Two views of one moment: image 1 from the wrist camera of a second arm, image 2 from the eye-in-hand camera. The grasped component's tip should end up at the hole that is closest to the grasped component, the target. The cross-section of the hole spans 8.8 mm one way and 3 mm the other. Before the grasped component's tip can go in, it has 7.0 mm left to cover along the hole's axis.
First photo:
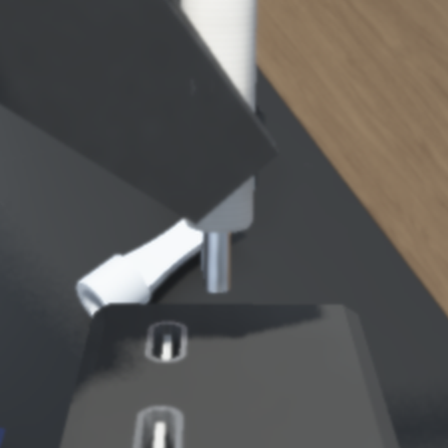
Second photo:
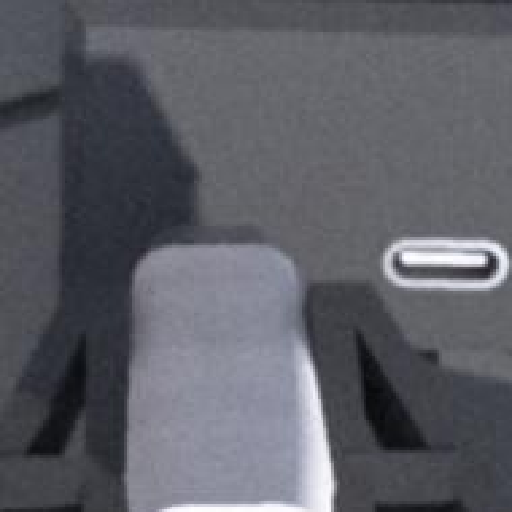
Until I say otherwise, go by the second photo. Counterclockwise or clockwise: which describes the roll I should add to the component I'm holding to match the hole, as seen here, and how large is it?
Clockwise, 3°.
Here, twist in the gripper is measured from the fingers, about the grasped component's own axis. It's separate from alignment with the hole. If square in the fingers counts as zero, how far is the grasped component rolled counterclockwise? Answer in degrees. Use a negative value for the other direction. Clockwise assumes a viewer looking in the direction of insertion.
0
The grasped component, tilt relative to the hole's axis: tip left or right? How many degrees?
0 deg
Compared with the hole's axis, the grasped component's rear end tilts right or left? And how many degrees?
0 deg
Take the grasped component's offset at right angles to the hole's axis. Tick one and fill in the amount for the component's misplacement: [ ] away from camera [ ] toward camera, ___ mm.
Toward camera, 5.0 mm
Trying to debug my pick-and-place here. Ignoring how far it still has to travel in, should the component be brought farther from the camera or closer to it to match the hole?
Farther
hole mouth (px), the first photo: (166, 341)
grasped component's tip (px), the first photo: (215, 279)
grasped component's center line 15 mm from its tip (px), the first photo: (216, 137)
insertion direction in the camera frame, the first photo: [0.00, 0.96, 0.28]
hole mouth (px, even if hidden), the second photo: (207, 256)
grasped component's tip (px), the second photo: (211, 239)
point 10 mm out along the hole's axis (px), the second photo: (211, 320)
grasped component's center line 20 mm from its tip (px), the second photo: (222, 387)
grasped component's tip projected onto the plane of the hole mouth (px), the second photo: (209, 199)
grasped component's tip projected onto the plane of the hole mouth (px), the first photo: (215, 341)
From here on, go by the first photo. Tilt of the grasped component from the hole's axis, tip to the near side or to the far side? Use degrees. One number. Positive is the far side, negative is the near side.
0
